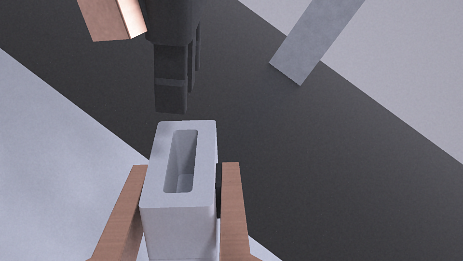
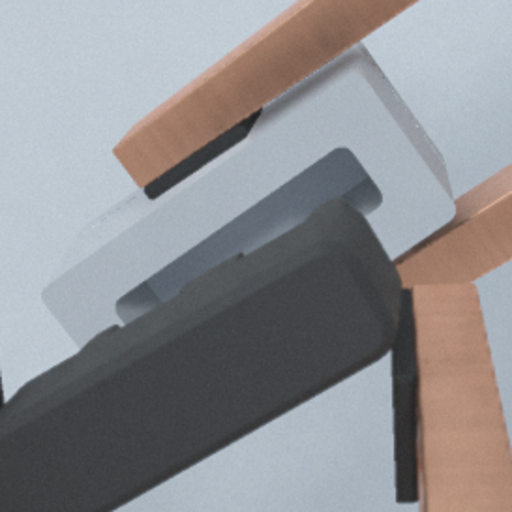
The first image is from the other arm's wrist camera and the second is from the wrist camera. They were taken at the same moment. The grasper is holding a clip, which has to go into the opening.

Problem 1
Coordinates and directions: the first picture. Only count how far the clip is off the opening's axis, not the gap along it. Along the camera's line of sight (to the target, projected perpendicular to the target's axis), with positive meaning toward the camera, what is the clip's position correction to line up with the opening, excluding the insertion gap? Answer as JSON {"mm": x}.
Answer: {"mm": -1.5}

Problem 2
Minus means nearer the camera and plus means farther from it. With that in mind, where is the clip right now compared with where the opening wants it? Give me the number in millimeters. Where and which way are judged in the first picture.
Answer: -1.5 mm

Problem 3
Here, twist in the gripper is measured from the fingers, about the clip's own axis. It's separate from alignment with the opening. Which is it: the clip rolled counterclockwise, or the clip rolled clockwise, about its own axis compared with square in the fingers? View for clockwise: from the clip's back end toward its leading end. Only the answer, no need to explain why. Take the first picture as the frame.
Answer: Counterclockwise

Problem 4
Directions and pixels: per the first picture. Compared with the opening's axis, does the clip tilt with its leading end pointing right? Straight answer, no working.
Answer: No

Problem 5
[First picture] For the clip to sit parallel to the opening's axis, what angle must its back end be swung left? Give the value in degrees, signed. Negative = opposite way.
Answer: 5

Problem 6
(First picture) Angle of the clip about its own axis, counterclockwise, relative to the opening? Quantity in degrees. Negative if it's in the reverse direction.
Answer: -5

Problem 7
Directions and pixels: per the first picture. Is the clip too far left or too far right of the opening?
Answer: right

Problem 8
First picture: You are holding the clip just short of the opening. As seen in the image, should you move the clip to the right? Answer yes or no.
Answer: No
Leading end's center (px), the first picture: (179, 87)
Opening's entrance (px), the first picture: (182, 158)
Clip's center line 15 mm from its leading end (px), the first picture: (179, 37)
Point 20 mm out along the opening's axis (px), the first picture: (176, 103)
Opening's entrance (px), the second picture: (248, 253)
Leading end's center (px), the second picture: (234, 299)
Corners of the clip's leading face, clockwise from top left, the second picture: (90, 337), (340, 193), (379, 260), (131, 402)
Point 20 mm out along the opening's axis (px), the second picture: (237, 301)
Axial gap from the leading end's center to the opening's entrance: 0.0261 m
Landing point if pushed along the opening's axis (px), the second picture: (249, 235)
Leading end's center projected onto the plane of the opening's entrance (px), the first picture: (186, 160)
